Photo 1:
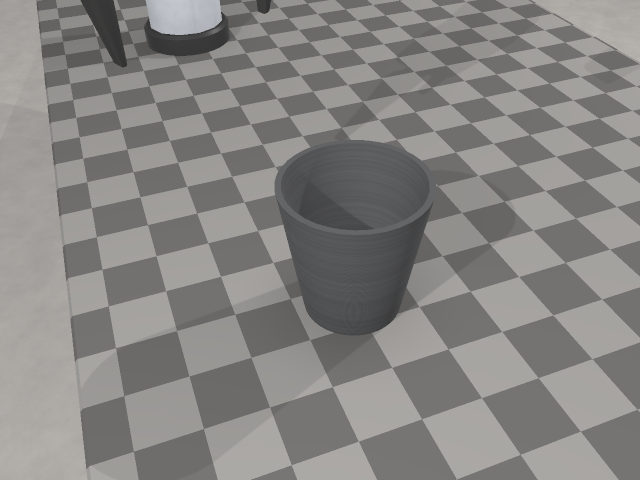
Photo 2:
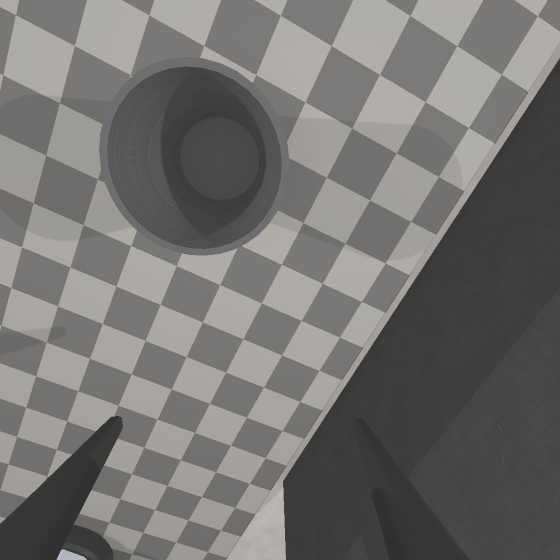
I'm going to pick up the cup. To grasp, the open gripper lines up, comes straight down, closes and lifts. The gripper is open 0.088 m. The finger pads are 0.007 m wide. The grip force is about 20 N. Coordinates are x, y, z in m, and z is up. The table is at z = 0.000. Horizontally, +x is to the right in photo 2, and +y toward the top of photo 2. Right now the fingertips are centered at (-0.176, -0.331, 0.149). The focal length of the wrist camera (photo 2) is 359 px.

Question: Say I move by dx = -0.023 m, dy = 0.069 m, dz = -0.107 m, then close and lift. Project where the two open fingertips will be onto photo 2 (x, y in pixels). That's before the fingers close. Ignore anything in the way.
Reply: (135, 199) and (284, 203)

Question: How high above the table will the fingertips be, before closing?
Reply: 0.043 m

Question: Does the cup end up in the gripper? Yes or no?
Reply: Yes

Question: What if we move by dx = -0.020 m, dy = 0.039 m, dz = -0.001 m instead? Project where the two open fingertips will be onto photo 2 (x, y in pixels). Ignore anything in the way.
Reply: (46, 330) and (302, 334)

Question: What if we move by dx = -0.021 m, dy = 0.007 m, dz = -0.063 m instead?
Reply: (125, 328) and (290, 331)

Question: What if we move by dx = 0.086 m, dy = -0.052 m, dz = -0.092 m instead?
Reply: (315, 384) and (443, 385)

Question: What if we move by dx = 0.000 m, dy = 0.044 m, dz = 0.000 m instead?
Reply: (102, 315) and (362, 320)
